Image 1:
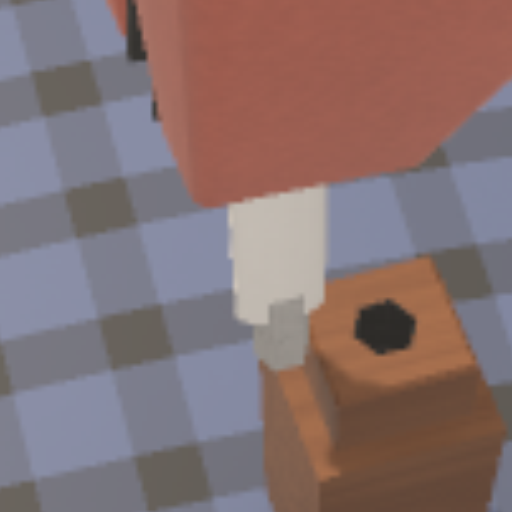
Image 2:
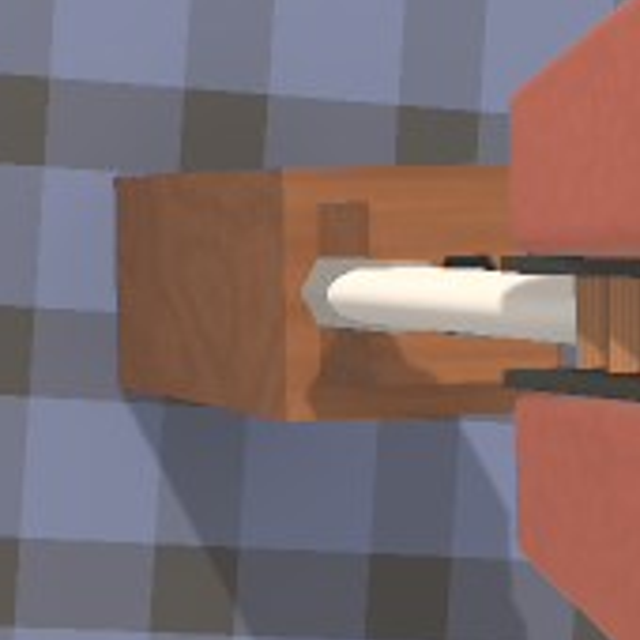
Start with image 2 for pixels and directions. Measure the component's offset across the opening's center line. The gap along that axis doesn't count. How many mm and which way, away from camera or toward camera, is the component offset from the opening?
7.7 mm toward the camera.
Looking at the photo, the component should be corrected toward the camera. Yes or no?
No
